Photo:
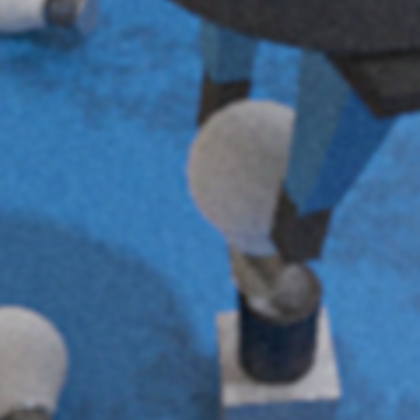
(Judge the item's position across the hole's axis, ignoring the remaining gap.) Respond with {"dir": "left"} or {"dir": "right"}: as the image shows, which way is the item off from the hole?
{"dir": "left"}

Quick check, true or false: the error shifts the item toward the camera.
False

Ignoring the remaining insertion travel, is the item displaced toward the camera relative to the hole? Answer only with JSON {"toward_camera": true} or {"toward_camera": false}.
{"toward_camera": false}

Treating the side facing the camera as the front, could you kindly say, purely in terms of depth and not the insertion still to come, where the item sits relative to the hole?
Behind it

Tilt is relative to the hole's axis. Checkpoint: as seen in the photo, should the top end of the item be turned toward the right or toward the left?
right

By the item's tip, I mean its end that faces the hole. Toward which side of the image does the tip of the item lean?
Right
